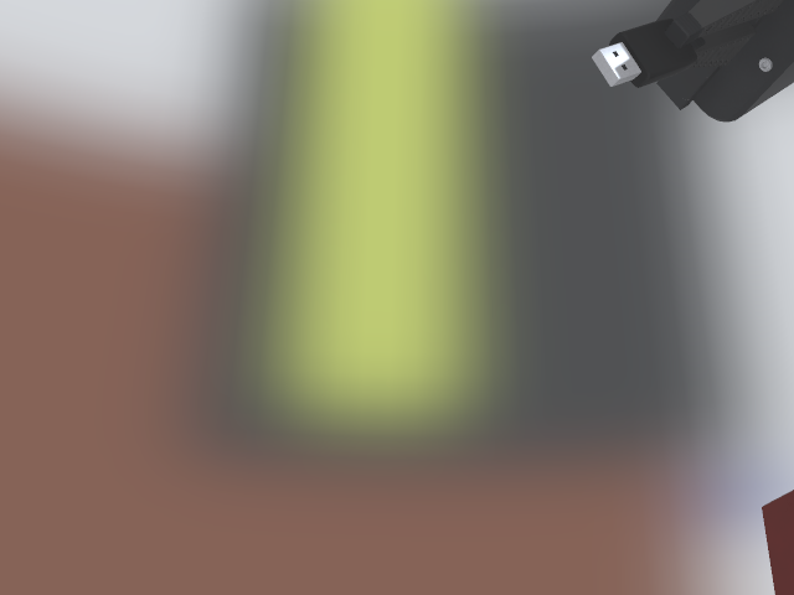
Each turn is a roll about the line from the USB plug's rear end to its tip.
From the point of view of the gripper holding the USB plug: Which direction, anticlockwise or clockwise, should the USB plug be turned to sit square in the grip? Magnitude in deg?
Clockwise, 5 degrees
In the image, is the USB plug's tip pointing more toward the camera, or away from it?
Toward
